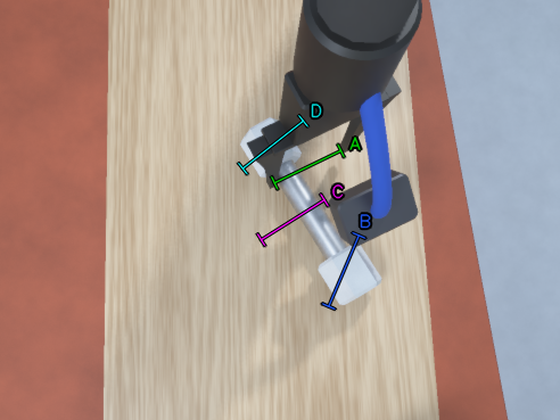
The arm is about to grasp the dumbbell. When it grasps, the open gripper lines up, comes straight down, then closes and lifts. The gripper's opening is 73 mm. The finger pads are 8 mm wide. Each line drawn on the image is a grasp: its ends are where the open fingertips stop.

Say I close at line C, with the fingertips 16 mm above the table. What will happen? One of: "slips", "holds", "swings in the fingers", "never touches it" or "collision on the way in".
holds
